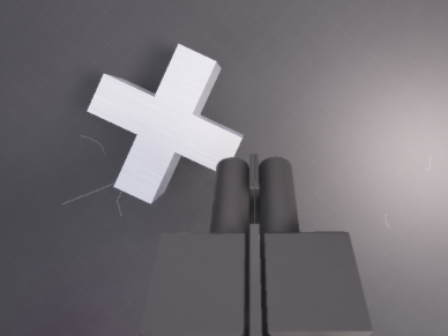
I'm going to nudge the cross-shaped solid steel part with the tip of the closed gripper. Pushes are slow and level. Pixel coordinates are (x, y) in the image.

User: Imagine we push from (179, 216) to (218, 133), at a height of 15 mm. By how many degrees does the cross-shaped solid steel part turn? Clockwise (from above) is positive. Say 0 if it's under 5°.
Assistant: -23

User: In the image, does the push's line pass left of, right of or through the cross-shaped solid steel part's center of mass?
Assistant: Right of it

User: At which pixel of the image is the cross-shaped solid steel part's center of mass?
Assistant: (170, 123)

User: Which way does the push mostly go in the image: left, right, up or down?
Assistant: up
